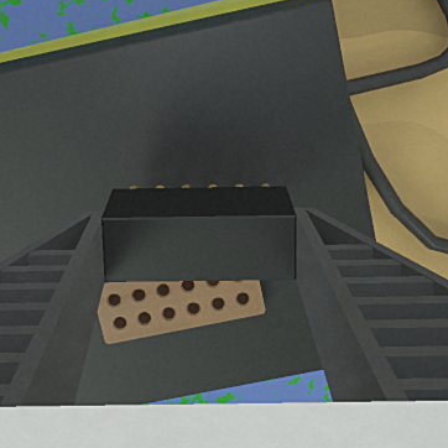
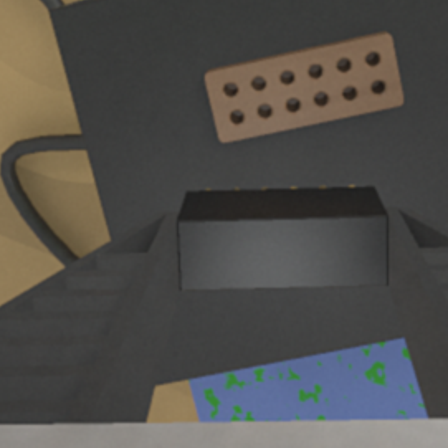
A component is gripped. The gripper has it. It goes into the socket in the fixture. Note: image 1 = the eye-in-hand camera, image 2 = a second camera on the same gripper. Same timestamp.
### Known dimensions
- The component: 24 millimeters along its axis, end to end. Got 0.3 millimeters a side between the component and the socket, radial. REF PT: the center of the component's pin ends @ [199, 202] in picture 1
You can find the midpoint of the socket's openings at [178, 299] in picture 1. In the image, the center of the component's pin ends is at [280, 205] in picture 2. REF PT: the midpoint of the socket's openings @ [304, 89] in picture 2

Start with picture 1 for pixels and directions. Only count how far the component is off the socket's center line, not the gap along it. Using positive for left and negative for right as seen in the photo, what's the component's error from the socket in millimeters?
-3.8 mm
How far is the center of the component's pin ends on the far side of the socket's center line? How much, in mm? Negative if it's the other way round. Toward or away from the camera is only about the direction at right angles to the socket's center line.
-21.0
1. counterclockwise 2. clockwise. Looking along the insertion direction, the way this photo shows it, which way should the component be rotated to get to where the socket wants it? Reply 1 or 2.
1
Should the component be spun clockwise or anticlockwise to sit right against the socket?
anticlockwise
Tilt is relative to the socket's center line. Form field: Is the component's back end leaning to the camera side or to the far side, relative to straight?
The back end leans 2° to the far side.
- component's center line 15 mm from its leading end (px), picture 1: [199, 230]
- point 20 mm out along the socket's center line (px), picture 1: [176, 349]
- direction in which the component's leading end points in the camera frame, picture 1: [0.03, -0.20, 0.98]
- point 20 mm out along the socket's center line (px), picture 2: [309, 114]
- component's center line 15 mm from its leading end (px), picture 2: [281, 234]
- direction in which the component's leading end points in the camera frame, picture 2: [0.00, -0.17, 0.99]
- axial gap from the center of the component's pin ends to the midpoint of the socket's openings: 1.6 mm
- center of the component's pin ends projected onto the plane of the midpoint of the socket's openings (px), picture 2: [280, 203]
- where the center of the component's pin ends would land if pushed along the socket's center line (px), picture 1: [199, 199]
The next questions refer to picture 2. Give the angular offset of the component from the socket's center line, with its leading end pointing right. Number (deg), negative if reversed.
-1
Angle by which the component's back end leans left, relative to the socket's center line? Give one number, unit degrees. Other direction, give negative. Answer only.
-1
